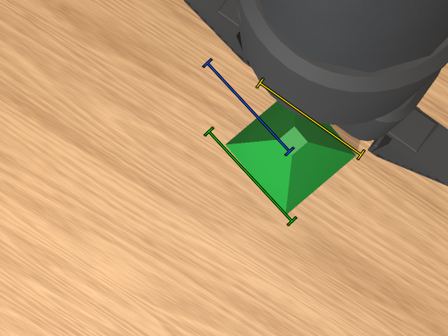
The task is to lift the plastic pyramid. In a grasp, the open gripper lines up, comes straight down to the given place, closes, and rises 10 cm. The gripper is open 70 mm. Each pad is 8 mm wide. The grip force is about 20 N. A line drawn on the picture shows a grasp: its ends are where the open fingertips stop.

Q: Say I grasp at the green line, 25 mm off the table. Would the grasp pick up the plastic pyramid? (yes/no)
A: no
